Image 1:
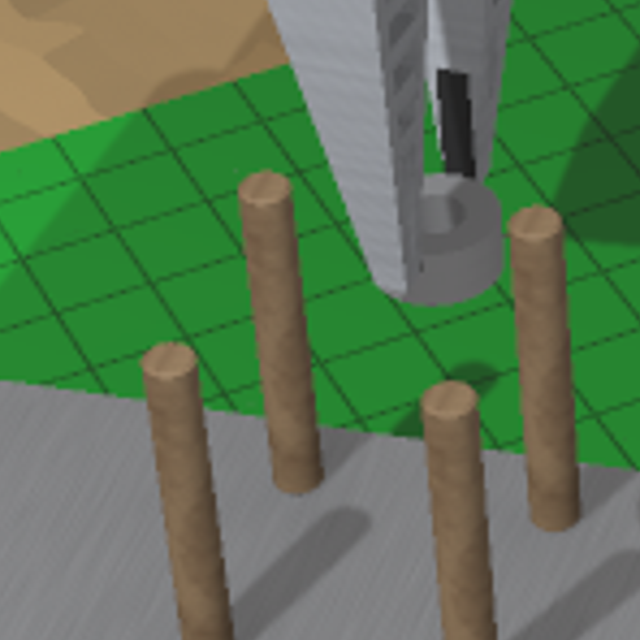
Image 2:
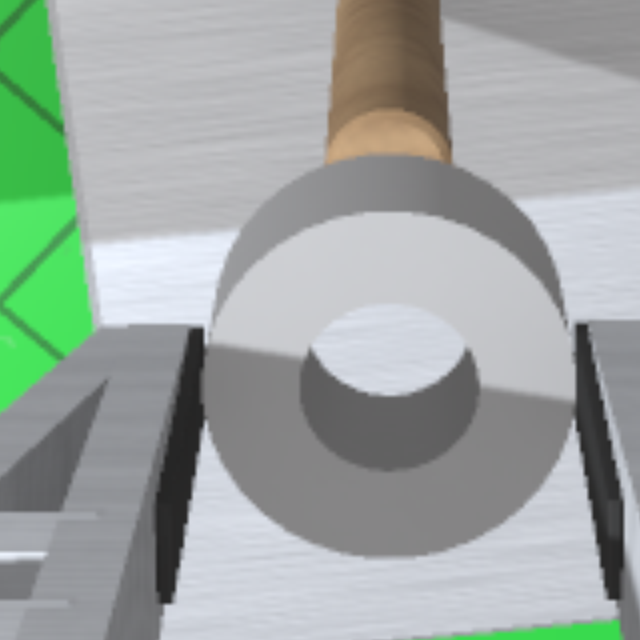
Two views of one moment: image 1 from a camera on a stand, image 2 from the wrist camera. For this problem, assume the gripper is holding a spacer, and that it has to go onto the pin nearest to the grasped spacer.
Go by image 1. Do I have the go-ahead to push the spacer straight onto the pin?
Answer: Yes. It's lined up and straight, so push it straight on.
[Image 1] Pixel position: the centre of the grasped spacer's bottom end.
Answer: [437, 266]
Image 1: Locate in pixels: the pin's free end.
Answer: [449, 396]
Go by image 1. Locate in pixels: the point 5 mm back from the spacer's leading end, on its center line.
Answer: [435, 235]
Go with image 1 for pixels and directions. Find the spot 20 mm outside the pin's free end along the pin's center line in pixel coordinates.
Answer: [438, 278]
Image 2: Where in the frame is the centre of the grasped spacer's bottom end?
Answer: [389, 317]
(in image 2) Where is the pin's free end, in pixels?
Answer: [389, 173]
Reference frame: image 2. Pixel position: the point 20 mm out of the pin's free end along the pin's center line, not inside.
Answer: [389, 301]
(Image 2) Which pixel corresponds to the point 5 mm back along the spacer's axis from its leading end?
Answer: [389, 357]
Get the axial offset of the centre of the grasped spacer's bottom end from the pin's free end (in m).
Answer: 0.0221
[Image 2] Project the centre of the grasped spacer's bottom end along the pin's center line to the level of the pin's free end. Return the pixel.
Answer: [388, 173]
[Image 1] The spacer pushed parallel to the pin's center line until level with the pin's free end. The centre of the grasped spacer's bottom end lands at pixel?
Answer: [449, 396]
